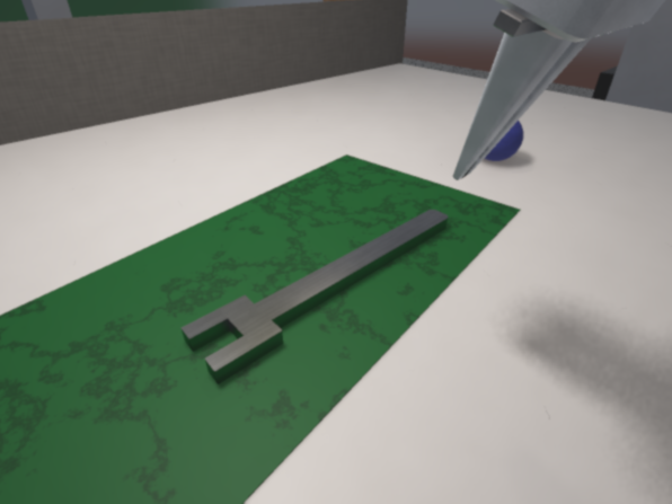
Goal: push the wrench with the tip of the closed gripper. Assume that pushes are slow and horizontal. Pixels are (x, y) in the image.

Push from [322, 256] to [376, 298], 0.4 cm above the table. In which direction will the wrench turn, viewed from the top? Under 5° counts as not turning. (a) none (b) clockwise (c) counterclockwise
b
